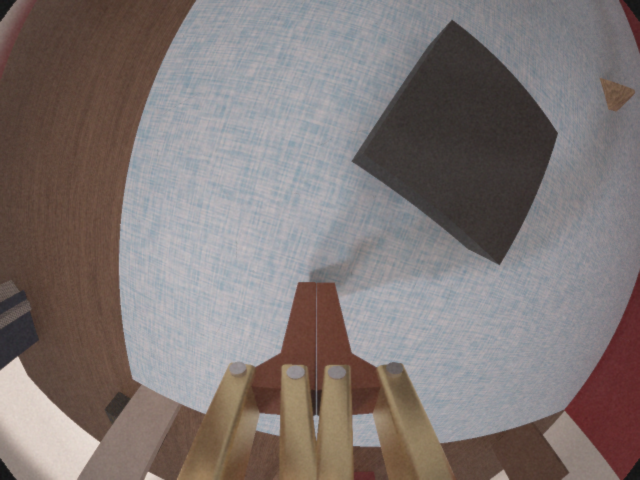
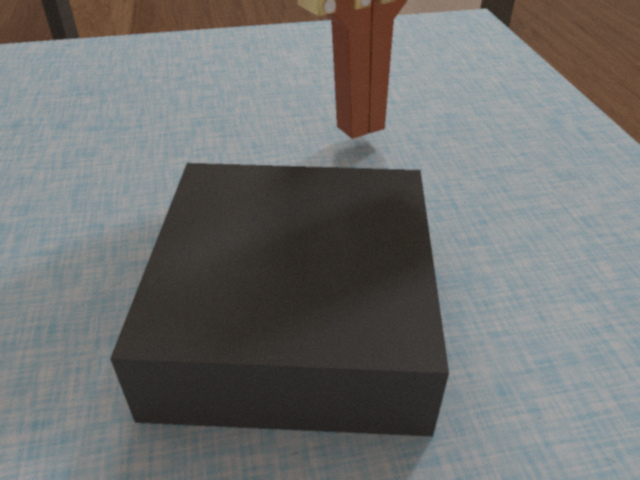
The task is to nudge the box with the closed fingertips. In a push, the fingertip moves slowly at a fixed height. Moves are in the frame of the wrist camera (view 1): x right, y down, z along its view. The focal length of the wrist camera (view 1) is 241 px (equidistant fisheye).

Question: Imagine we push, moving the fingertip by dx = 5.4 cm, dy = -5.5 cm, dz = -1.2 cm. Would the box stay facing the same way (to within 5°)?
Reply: Yes.

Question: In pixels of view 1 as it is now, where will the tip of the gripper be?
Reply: (434, 175)

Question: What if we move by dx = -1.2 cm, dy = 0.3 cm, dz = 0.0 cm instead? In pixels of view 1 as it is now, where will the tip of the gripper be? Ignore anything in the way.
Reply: (290, 300)

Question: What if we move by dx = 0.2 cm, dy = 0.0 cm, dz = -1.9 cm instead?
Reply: (320, 305)

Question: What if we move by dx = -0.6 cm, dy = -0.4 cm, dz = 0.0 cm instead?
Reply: (304, 286)

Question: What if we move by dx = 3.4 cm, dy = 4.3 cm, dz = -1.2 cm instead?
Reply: (386, 383)
